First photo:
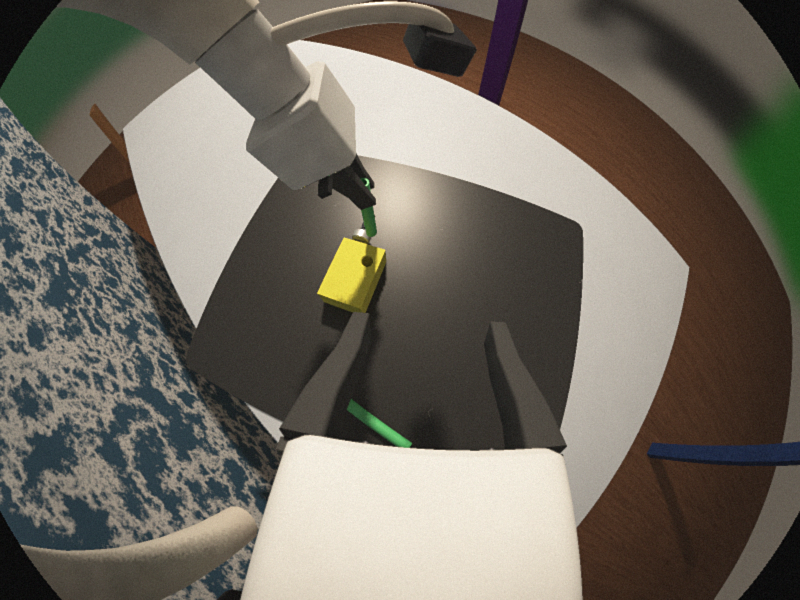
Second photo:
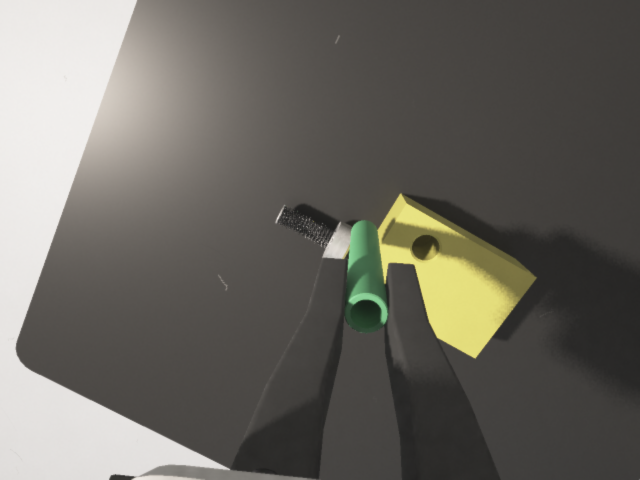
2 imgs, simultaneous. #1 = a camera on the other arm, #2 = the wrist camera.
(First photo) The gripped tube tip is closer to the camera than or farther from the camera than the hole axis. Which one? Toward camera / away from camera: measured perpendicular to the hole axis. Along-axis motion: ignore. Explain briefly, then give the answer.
The first photo: tip at (371, 232), hole at (367, 261)
The second photo: tip at (364, 233), hole at (426, 248)
Let g be the gap along the axis, d the offset away from the first photo's camera, and s the offset to the right in the first photo
s ≈ 11.1 mm
In the first photo it looks 30.7 mm out along the axis: 0.46 g + 0.89 d - 0.03 s = 30.7
In the second photo it looks -18.9 mm out along the axis: 0.33 g - 0.42 d - 0.84 s = -18.9
Solving: g = 9.3 mm, d = 30.1 mm
Answer: farther
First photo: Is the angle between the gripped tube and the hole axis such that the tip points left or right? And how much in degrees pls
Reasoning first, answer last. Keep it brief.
Tip at (371, 232)
30 mm back along its center line: (368, 216)
If it were straight, that would be at (369, 217)
The difference has a component of 0.5 px left
At about 0.96 px/mm, that's 0.5 / 0.96 = 0.5 mm
Its tail end leans asin(0.5 / 30) = 1° that way, so its tip points right
Answer: right, 1°
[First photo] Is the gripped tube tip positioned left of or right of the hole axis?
right
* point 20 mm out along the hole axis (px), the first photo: (365, 252)
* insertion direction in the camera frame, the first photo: [0.00, 0.32, 0.95]
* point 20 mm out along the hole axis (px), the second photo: (432, 261)
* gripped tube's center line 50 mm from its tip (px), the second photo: (365, 271)
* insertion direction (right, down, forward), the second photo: [0.08, -0.26, 0.96]
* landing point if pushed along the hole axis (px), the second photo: (364, 228)
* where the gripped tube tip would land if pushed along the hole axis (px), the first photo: (372, 236)
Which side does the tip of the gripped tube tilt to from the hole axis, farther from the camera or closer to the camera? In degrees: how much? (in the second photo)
closer, 1°
